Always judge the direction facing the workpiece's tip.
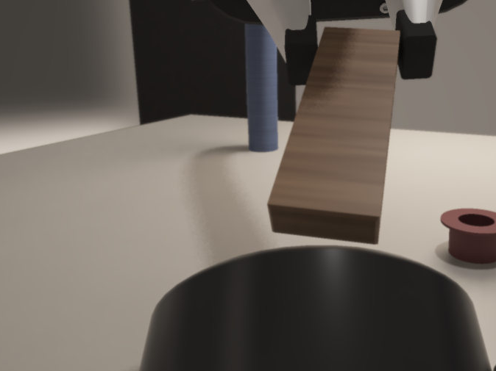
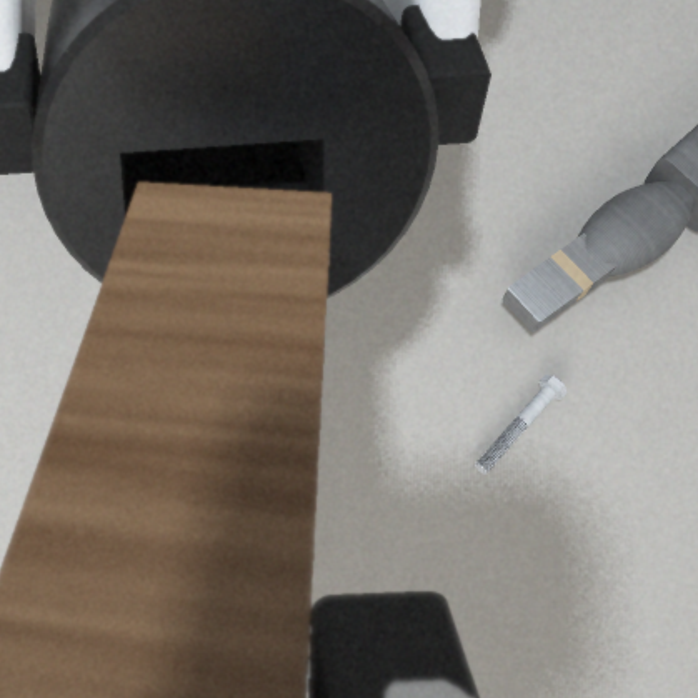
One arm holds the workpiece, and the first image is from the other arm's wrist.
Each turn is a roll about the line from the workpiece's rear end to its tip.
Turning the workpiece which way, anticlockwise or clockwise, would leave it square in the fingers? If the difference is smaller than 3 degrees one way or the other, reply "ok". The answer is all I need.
ok
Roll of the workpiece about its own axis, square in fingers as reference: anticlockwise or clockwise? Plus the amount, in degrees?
0 degrees
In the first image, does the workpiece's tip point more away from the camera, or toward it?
Toward
